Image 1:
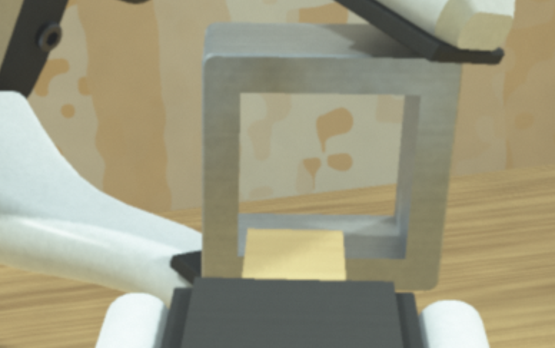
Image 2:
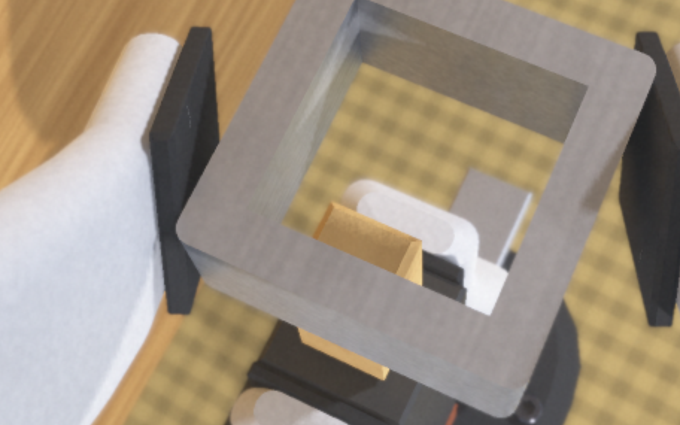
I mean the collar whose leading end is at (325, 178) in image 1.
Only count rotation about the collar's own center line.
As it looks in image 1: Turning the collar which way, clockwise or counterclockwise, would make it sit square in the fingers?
clockwise
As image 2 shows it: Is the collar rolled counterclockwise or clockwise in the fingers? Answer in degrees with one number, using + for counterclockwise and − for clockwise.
-23
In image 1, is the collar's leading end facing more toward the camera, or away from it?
toward
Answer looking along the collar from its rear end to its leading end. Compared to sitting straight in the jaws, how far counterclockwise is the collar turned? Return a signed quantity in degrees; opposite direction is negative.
-23
